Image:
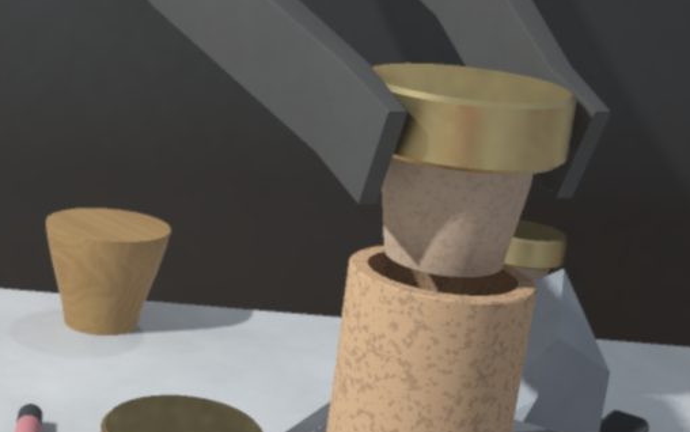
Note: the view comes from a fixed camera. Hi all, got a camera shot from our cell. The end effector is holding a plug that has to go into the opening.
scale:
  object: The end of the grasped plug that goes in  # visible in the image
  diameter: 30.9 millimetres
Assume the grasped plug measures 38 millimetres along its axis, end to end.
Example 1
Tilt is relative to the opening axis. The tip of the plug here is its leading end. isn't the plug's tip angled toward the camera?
no
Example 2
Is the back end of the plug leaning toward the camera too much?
Yes
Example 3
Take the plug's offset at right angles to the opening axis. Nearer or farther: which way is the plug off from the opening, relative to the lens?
Farther
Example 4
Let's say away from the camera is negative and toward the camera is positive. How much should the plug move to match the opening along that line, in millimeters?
+3 mm
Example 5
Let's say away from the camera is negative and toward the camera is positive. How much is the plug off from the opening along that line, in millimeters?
-3 mm
